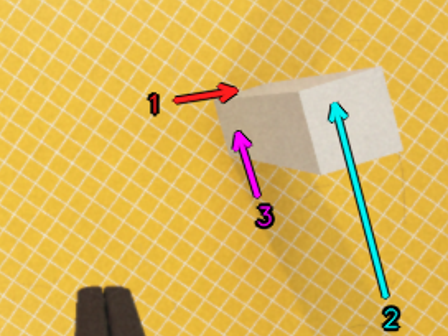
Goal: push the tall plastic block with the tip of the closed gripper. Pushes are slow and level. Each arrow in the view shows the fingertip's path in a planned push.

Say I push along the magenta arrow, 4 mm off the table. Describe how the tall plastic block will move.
It slides, and turns clockwise by about 25° (seen from above).
